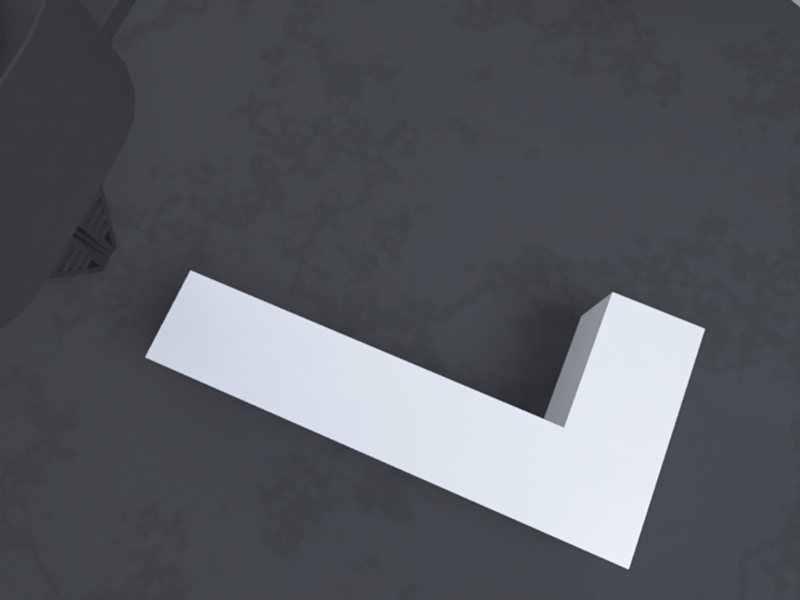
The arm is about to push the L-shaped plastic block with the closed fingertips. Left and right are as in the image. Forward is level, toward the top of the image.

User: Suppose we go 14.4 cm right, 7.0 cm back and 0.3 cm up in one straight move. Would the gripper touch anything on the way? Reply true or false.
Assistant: true
